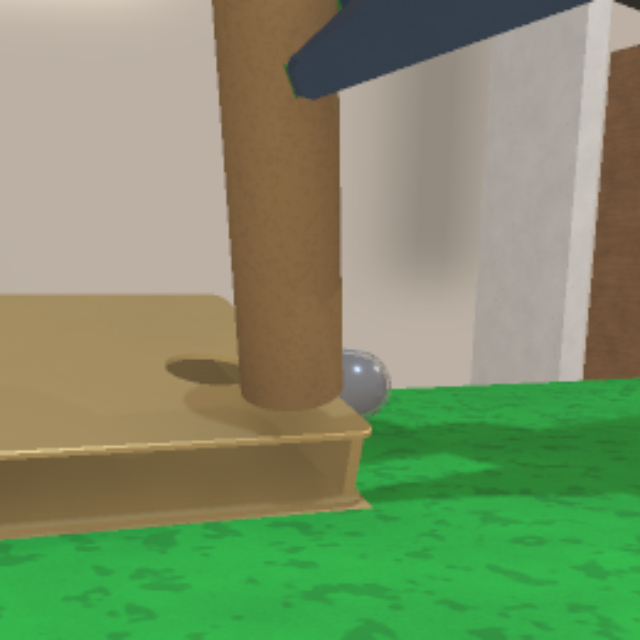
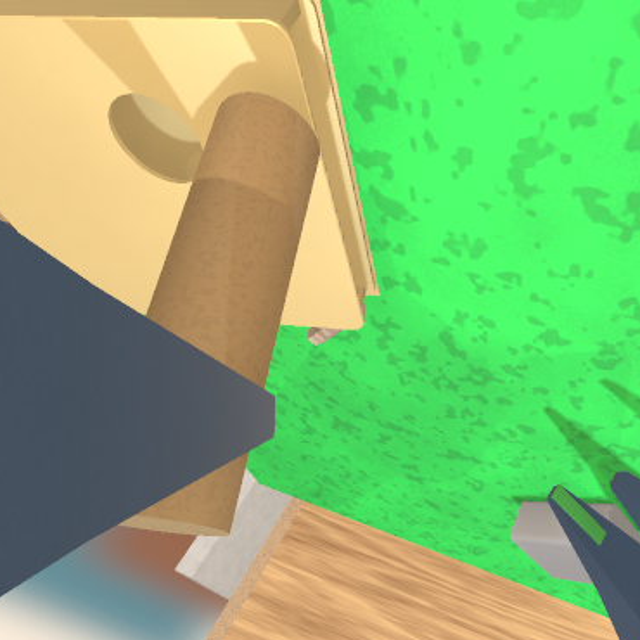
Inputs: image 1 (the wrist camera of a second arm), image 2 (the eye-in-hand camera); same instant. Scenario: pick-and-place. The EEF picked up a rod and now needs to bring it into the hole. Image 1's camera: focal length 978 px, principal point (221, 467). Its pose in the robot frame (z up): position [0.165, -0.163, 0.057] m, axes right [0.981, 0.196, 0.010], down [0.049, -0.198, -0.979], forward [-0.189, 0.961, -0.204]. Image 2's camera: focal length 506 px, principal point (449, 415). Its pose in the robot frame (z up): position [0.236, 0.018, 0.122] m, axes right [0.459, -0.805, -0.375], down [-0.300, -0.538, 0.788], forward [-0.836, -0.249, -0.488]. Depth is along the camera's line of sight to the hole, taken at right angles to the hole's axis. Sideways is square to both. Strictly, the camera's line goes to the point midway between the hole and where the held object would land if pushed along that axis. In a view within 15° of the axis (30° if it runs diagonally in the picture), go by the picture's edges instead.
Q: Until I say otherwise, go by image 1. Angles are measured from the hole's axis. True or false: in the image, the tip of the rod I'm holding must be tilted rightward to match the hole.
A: False

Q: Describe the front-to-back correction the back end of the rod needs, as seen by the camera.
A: Leaning away from the camera

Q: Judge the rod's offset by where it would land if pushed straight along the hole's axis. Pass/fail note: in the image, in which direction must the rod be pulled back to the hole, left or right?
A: Left

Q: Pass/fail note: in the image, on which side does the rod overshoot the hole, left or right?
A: Right

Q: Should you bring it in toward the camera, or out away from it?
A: Out away from it

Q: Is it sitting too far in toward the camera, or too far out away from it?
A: Too far in toward the camera

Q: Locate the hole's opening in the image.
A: (209, 368)

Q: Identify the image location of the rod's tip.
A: (291, 387)

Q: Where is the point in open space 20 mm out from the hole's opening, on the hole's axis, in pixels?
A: (217, 292)

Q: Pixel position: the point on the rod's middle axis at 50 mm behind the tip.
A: (281, 163)

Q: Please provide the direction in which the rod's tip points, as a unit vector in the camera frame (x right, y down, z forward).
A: [0.08, 0.85, 0.52]

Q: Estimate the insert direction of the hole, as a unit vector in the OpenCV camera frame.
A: [-0.10, 0.90, 0.43]

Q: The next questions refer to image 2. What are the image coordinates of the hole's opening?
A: (157, 141)

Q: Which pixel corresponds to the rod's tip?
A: (269, 139)

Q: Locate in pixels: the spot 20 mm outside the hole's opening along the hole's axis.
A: (121, 188)

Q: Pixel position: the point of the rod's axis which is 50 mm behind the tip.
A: (215, 325)

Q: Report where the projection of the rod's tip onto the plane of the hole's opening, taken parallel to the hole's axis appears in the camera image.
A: (280, 120)

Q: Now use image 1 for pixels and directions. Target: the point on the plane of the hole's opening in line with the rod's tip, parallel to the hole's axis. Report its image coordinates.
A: (286, 421)

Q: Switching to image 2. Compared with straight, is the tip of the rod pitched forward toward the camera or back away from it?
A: The tip is pitched forward toward the camera.

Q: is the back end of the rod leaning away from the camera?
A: yes
